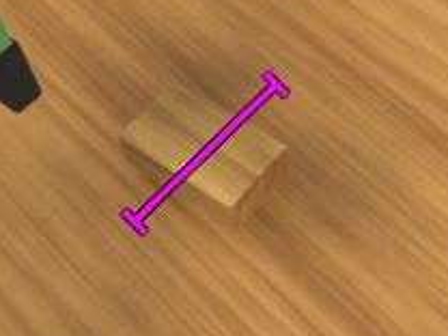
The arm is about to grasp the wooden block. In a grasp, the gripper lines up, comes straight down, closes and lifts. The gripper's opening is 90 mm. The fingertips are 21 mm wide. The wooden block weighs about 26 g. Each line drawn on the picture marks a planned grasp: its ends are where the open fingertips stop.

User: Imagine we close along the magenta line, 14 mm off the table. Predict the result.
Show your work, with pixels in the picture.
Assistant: Open fingertips: [134, 221] and [276, 84]
Way in: clear.
The fingers overlap it by 4 mm from their tips.
Width at the pads: 36 mm
Once gripped, the pads press on it head-on.
Weight: about 26 g
Center of mass: [204, 154], 3 mm horizontally from the middle of where it's gripped
The pads can hold that.
Answer: It's held firmly, and lifts cleanly.
